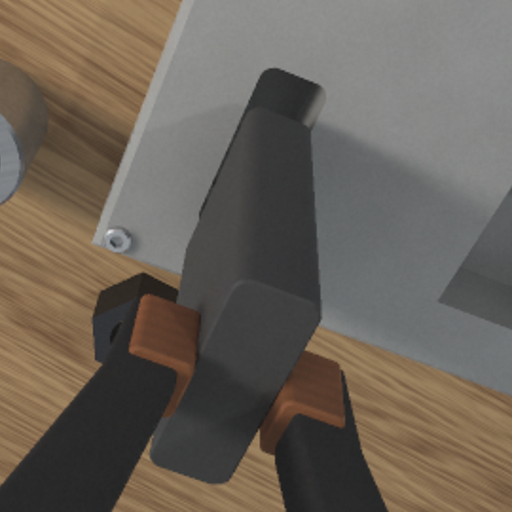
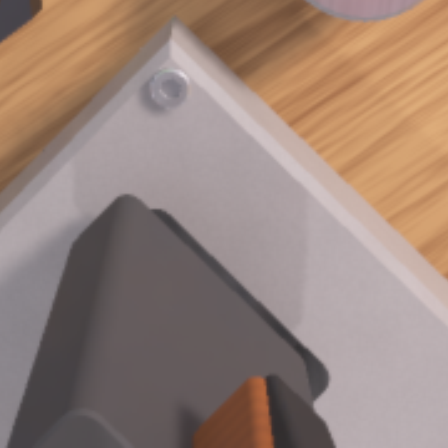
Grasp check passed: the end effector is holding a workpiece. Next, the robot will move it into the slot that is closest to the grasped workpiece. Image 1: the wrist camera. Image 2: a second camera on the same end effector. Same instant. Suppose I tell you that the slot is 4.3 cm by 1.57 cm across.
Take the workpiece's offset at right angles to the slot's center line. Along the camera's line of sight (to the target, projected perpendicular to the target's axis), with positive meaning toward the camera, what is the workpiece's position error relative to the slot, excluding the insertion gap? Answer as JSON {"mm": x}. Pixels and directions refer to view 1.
{"mm": -6.0}
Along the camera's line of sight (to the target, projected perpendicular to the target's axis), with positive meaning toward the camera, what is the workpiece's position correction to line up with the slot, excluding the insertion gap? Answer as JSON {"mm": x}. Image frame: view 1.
{"mm": 6.0}
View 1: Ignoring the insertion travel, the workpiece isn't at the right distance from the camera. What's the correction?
Bring it closer to the camera.
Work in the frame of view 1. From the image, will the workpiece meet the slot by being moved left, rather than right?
No
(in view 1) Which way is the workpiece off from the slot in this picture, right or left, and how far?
Left, 2.9 mm
